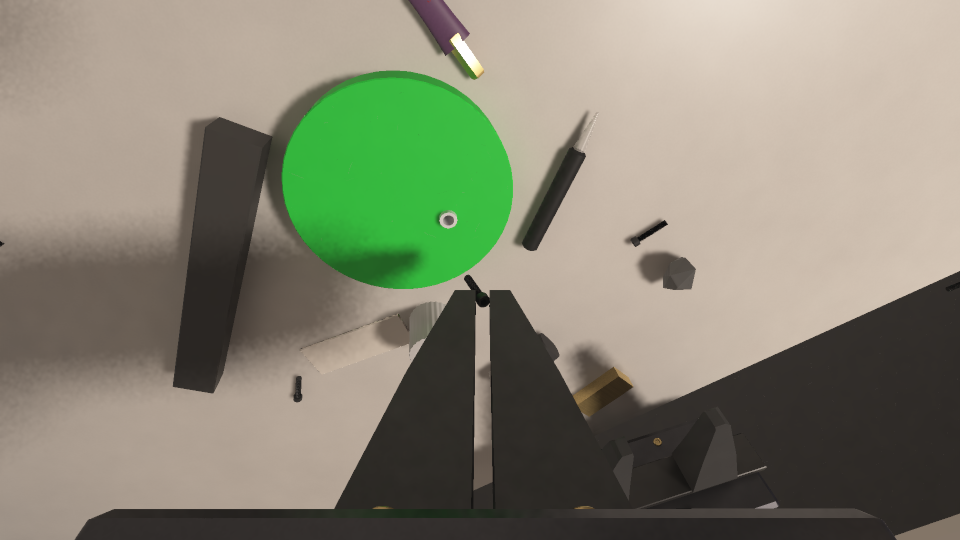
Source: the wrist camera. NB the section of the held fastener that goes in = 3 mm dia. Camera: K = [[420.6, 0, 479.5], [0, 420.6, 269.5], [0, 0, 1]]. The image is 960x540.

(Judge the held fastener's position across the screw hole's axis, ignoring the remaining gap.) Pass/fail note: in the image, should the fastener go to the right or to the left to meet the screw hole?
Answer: To the left
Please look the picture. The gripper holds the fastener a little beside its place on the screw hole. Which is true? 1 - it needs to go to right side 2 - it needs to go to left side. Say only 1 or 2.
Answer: 2
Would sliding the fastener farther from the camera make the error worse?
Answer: Yes
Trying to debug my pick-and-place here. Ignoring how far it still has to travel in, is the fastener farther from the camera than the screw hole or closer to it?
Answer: Farther
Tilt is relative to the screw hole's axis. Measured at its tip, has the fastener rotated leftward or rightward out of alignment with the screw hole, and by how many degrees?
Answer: Leftward, 13°
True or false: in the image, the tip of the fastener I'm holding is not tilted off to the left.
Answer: False
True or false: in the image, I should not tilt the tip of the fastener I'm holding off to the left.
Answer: True
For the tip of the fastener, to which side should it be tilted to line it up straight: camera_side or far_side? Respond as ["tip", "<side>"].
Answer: ["tip", "camera_side"]
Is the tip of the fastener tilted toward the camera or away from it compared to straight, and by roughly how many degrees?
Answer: Away from the camera, 5°
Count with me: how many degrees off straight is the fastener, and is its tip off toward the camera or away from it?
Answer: 5 degrees, away from the camera.
